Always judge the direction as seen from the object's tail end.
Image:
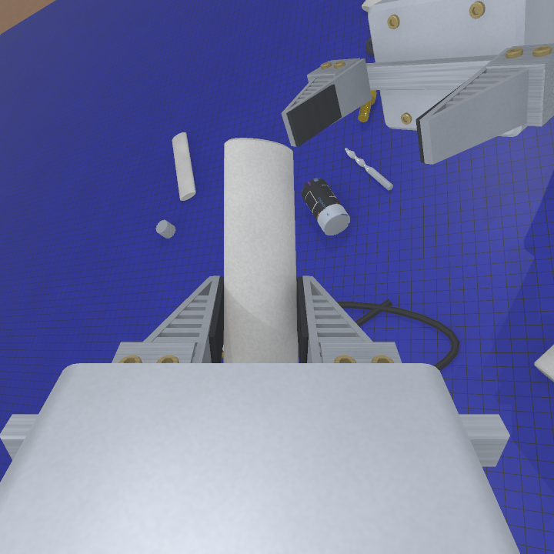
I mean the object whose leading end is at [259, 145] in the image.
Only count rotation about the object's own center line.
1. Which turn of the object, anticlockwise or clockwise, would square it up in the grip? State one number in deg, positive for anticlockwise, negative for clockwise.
20
